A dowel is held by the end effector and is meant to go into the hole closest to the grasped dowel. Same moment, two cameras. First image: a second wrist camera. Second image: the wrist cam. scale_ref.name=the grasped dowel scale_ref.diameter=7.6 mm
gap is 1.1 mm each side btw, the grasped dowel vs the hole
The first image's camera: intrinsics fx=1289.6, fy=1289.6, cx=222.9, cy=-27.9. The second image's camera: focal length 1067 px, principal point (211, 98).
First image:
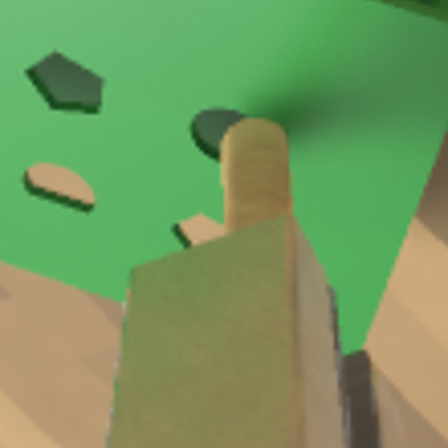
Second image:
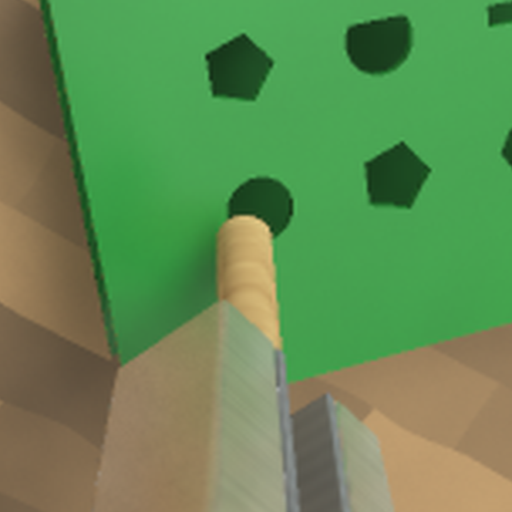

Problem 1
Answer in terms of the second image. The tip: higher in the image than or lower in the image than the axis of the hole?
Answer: Lower
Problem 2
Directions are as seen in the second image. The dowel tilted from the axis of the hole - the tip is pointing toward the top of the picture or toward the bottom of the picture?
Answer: Up
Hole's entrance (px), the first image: (229, 138)
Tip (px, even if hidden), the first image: (255, 140)
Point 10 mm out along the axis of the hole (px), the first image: (204, 201)
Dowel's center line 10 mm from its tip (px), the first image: (257, 194)
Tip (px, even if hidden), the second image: (243, 234)
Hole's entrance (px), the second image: (260, 210)
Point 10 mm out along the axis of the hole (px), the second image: (281, 234)
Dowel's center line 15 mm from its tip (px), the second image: (247, 303)
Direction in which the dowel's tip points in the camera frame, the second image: [-0.01, -0.48, 0.87]
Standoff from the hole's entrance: 1.2 mm
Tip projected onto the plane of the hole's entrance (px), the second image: (241, 231)
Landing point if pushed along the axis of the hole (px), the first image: (257, 133)
